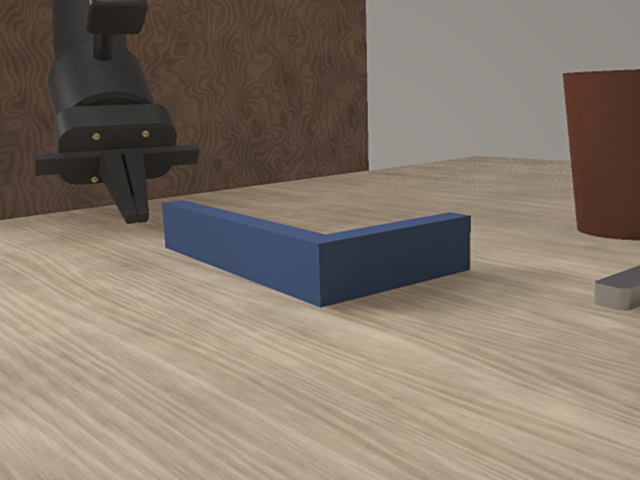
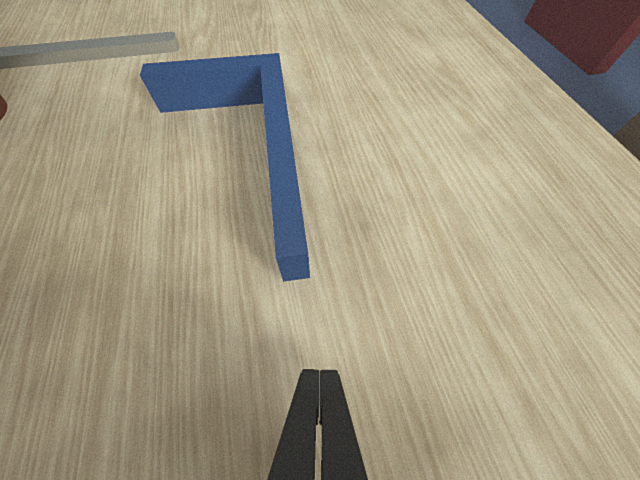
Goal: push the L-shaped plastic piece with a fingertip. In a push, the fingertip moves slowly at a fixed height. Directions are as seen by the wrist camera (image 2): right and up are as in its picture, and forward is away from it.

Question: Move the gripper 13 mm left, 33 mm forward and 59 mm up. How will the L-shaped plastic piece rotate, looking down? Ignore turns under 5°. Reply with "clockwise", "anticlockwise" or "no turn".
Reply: no turn

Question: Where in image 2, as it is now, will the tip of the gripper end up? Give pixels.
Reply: (294, 235)

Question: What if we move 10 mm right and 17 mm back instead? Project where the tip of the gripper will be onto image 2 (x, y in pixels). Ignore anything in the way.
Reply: (348, 402)

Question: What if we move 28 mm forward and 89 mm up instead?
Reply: (319, 176)
